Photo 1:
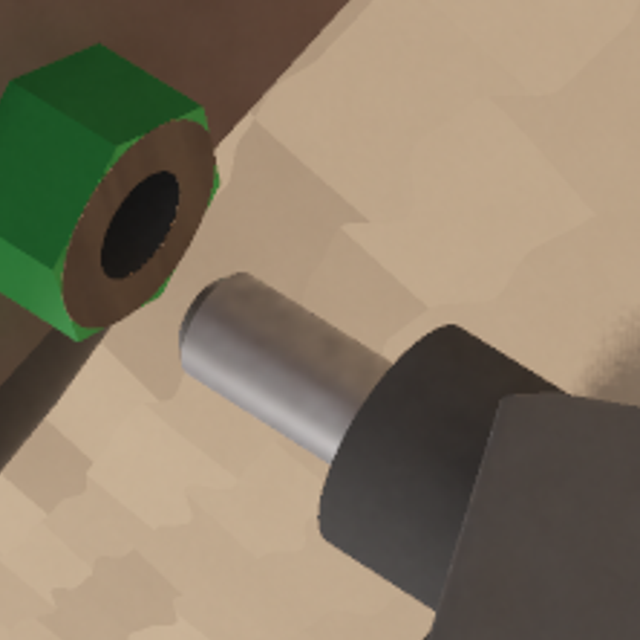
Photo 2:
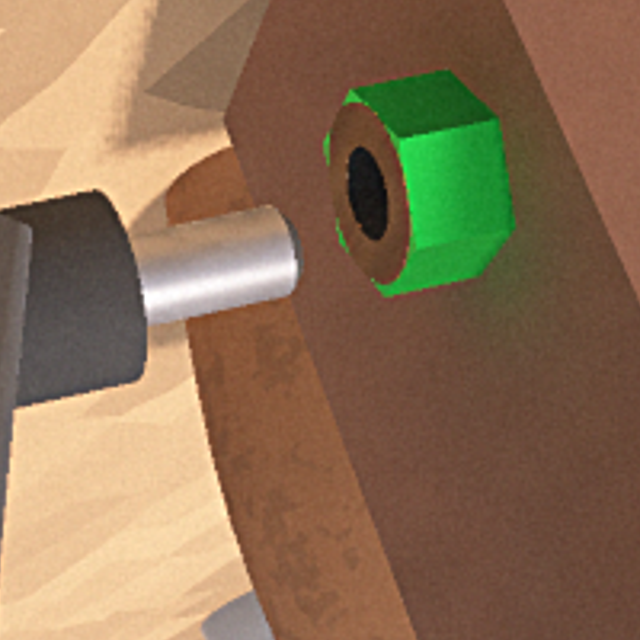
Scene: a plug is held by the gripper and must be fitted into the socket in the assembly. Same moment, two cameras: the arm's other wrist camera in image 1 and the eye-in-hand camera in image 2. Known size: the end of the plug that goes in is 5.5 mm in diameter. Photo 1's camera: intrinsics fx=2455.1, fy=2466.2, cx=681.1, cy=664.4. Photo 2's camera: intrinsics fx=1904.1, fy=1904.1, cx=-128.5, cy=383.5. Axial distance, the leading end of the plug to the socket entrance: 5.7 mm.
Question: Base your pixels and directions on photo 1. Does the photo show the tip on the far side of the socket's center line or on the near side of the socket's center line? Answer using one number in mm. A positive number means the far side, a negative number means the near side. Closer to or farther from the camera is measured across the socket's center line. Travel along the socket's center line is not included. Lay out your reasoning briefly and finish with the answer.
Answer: Photo 1: tip at (204, 315), socket at (140, 225)
Photo 2: tip at (289, 247), socket at (367, 193)
Let g be the gap along the axis, d the offset away from photo 1's camera, and s the offset downward in photo 1
s ≈ 2.0 mm
In photo 1 it looks 4.6 mm out along the axis: 0.89 g + 0.45 d = 4.6
In photo 2 it looks 5.0 mm out along the axis: 0.92 g - 0.27 d - 0.28 s = 5.0
Solving: g = 5.7 mm, d = -1.1 mm
Answer: -1.1
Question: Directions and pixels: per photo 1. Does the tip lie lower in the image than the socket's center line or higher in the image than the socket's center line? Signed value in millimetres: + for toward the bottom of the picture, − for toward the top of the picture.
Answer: 2.0
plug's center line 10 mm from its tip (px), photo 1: (377, 424)
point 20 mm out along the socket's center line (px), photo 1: (483, 439)
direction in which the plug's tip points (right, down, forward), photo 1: [-0.83, -0.52, 0.19]
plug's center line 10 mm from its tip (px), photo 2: (129, 282)
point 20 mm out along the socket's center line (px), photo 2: (49, 261)
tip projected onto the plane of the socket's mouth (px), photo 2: (379, 228)
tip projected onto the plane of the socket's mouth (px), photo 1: (108, 254)
